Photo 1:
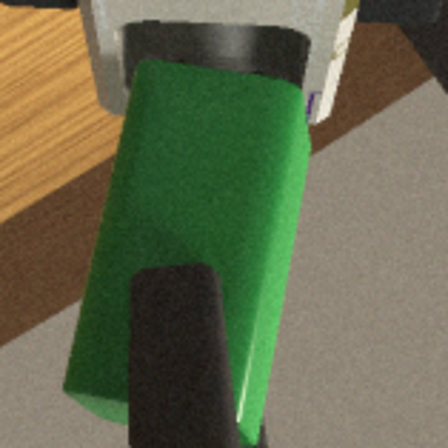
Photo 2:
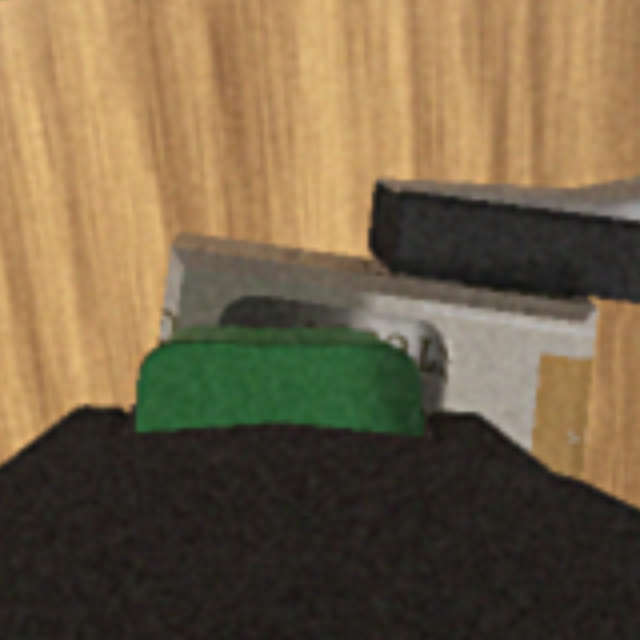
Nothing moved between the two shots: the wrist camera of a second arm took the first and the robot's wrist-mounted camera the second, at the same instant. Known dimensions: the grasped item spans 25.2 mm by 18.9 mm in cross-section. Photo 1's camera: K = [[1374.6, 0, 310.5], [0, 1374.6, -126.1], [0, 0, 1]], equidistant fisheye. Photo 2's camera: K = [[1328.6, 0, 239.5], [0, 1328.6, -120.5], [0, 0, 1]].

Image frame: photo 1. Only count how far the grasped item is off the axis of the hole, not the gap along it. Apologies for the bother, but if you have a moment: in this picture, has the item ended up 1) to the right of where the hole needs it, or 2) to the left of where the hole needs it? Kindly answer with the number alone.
1

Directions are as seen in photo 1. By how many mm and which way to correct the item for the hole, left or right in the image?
1.9 mm left

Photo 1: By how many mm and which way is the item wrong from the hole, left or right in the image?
1.9 mm right

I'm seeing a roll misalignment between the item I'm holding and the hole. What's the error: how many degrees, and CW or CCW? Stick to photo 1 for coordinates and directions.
7° CCW

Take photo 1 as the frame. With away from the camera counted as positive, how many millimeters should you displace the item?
-6.1 mm

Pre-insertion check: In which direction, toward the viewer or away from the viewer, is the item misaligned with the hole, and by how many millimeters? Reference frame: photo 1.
Away from the viewer, 6.1 mm

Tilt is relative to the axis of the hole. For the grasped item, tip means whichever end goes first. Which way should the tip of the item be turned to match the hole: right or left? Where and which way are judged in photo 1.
Left
